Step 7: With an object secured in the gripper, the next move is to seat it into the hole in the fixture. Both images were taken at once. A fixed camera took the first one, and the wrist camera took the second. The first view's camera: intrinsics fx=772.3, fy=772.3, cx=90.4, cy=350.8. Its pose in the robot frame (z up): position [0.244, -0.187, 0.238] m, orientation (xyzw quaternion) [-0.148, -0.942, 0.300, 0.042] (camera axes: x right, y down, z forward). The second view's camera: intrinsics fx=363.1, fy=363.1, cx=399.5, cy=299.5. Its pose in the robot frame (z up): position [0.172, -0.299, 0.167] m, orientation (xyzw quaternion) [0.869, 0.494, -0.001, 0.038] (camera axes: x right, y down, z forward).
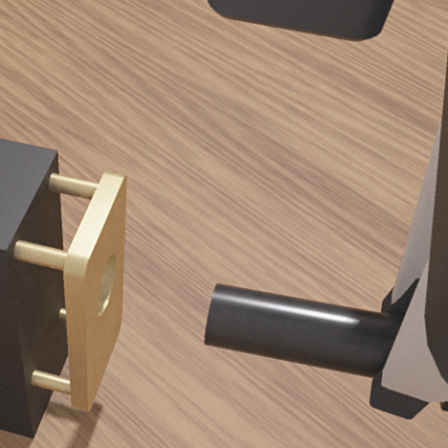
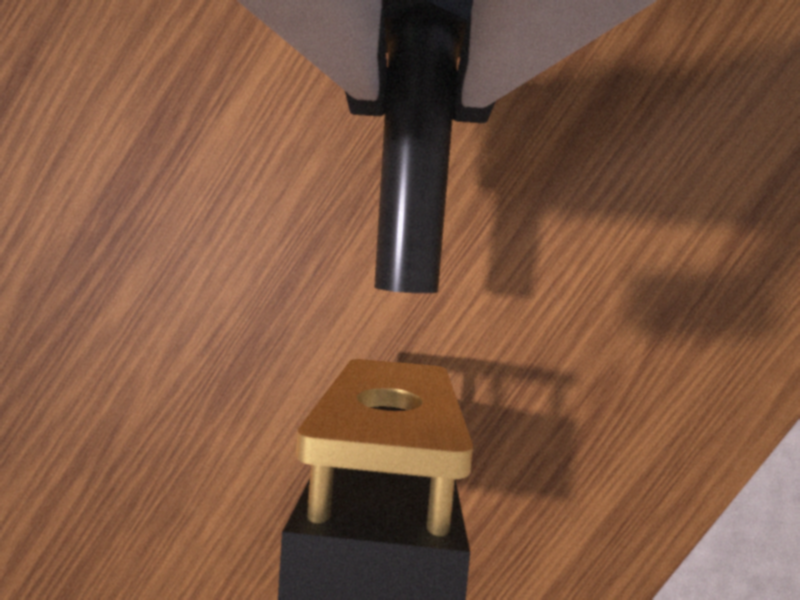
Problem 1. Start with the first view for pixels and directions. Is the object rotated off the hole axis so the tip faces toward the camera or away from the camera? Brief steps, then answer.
If it were straight, the object would be seen about 87° from end-on
It's seen about 85° from end-on
Its tail end leans 87 - 85 = 2° toward the camera, so its tip points away from the camera
Answer: away

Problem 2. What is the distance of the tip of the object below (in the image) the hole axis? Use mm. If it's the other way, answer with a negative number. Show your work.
Tip at (211, 314), hole at (107, 284)
Gap along the axis ≈ 30.9 mm
Pushed straight in, it lands at (104, 288)
Its miss has a component of 4.7 px down in the image
Scale that way ≈ 3.51 px/mm
Offset = 4.7 / 3.51 = 1.3 mm
Answer: 1.3

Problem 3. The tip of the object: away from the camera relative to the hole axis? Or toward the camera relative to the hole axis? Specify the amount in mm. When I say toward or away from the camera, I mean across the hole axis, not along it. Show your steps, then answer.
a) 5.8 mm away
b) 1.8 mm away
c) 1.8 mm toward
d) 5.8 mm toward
The first view: tip at (211, 314), hole at (107, 284)
The second view: tip at (406, 289), hole at (389, 398)
Let g be the gap along the axis, d the offset away from the first view's camera, and s the offset downward in the first view
s ≈ 1.3 mm
In the first view it looks 30.0 mm out along the axis: 0.98 g + 0.19 d = 30.0
In the second view it looks 2.1 mm across the axis (right is positive): -0.59 d + 0.8 s = 2.1
Solving: g = 31.0 mm, d = -1.8 mm
Answer: c

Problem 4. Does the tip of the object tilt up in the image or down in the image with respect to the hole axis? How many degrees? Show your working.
Tip at (211, 314)
30 mm back along its center line: (321, 335)
If it were straight, that would be at (319, 340)
The difference has a component of 5.4 px up in the image
At about 3.72 px/mm, that's 5.4 / 3.72 = 1.5 mm
Its tail end leans asin(1.5 / 30) = 3° that way, so its tip points down in the image
Answer: 3° down

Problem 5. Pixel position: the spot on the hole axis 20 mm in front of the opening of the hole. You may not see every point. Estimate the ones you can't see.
(174, 300)

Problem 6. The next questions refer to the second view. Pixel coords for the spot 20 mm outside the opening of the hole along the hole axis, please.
(395, 327)

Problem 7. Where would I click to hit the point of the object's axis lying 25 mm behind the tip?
(412, 194)

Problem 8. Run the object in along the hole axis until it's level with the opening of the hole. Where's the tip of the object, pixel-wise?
(397, 399)

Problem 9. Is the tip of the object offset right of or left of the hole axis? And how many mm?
2.1 mm right
